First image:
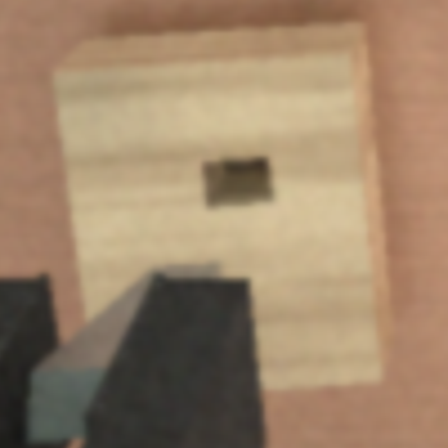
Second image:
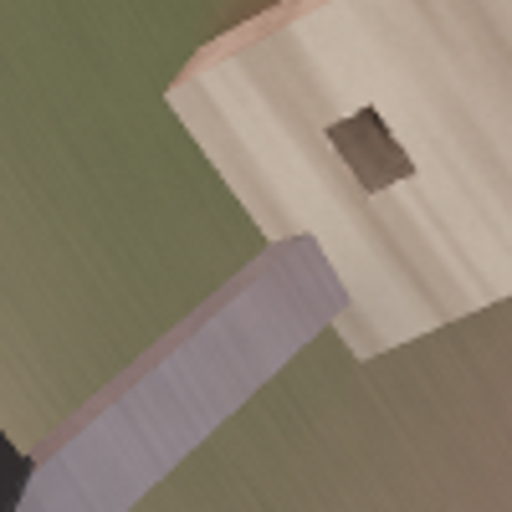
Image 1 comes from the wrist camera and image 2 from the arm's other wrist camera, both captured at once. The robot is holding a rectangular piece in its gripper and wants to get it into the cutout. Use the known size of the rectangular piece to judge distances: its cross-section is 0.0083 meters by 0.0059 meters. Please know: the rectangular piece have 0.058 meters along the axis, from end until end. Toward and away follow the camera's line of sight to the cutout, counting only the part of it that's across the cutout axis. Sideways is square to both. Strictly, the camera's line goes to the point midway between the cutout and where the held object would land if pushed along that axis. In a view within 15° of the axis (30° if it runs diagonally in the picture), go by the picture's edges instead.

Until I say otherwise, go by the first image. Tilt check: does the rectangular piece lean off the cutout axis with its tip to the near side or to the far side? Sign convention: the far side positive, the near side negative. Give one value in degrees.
+20
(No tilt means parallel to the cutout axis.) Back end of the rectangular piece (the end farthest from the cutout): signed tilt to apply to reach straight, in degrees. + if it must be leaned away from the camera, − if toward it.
20°
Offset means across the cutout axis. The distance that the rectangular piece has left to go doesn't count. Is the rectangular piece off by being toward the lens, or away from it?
Away from the lens, 1.1 mm.
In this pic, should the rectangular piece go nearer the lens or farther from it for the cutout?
Nearer
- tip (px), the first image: (187, 288)
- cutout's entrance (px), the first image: (236, 183)
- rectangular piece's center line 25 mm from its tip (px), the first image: (149, 329)
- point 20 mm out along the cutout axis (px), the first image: (200, 254)
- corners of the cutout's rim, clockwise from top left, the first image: (199, 162), (268, 158), (273, 205), (205, 209)
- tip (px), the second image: (312, 271)
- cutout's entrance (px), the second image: (369, 152)
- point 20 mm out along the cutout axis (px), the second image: (320, 242)
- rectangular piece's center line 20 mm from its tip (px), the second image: (190, 380)
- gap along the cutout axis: 26.5 mm
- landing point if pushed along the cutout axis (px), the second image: (378, 148)
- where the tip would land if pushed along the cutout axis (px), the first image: (237, 192)
